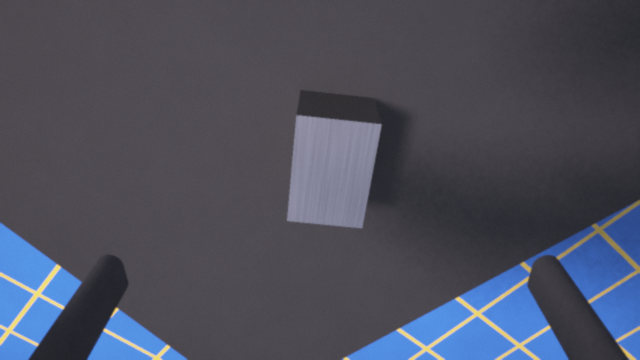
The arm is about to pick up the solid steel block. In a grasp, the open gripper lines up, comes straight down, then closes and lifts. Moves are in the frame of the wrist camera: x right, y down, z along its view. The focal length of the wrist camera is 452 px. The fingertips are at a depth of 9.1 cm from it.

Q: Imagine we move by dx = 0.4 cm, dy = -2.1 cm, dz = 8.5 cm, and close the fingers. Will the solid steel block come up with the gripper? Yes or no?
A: Yes

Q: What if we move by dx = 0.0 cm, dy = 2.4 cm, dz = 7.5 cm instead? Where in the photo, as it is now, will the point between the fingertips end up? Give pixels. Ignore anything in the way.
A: (323, 294)

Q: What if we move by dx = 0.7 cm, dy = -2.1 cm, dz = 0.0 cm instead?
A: (359, 165)

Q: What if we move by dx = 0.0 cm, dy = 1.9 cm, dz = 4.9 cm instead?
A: (324, 301)

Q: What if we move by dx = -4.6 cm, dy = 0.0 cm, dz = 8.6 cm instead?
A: (205, 227)

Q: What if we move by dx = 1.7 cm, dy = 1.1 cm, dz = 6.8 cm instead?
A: (370, 262)

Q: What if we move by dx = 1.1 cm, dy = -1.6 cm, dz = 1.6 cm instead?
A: (370, 190)

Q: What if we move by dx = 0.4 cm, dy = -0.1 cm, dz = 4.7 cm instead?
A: (337, 238)

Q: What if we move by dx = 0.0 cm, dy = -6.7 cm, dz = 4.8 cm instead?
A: (324, 21)
